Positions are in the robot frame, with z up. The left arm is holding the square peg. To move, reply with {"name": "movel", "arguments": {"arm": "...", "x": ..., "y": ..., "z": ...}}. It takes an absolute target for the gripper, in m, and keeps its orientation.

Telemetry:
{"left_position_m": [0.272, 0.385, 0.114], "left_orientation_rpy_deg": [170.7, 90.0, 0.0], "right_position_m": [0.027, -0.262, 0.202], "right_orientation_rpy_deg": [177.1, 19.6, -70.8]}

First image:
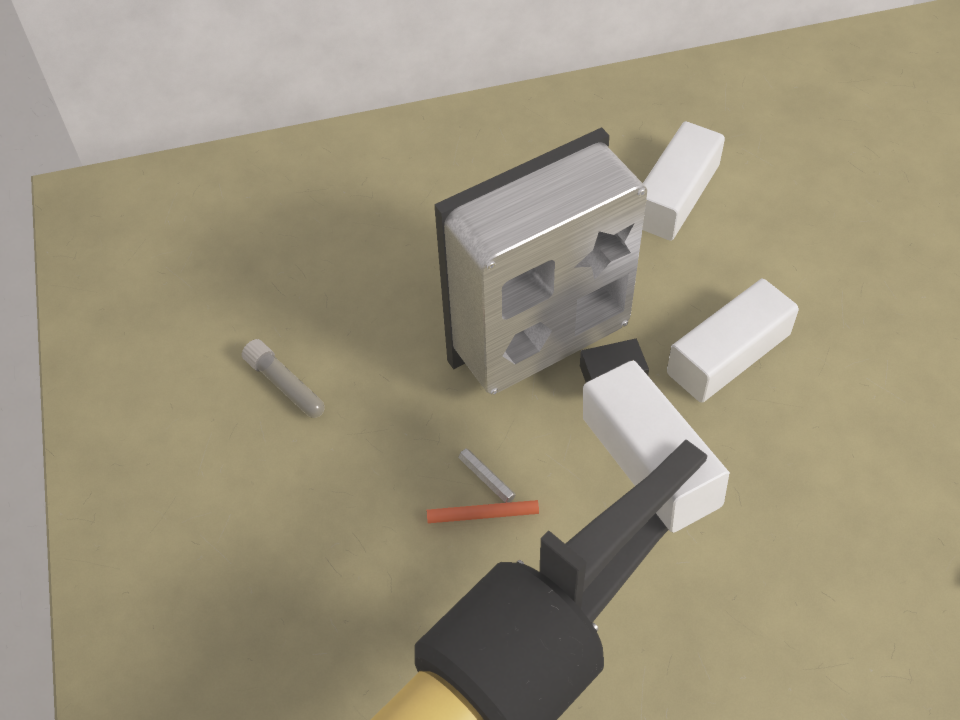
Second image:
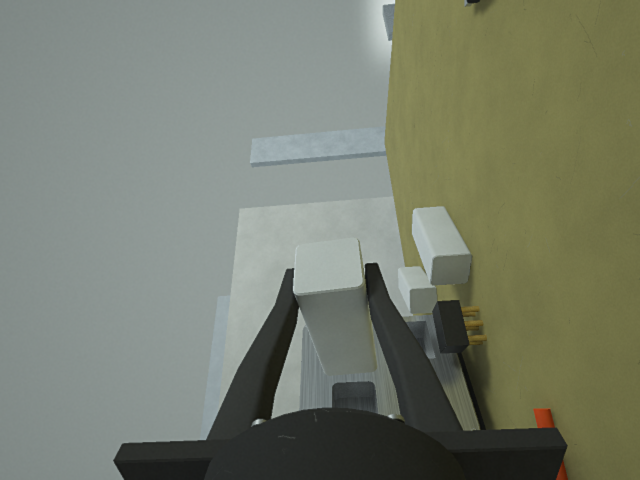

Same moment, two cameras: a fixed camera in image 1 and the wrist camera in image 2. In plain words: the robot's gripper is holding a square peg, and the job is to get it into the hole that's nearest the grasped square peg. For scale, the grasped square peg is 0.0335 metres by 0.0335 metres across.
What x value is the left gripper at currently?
0.272
